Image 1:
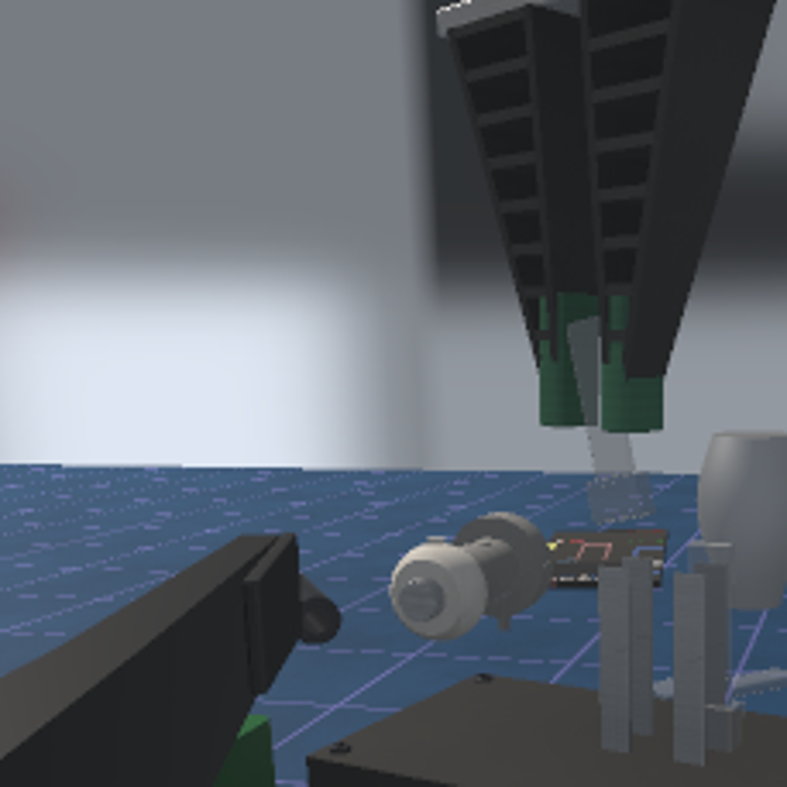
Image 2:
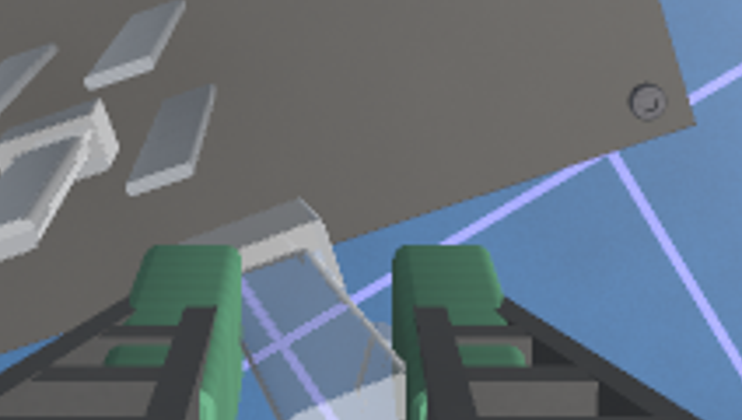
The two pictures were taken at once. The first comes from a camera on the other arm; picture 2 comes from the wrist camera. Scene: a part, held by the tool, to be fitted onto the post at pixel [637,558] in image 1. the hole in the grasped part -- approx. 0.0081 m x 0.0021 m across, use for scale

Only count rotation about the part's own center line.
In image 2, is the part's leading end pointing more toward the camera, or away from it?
away
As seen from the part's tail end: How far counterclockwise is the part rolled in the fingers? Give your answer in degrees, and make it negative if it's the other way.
18
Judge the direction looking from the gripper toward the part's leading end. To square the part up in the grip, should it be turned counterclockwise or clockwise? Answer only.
clockwise
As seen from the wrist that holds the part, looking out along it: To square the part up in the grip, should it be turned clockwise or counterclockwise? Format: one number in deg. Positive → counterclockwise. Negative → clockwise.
-18
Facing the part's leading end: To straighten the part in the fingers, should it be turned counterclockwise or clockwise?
counterclockwise
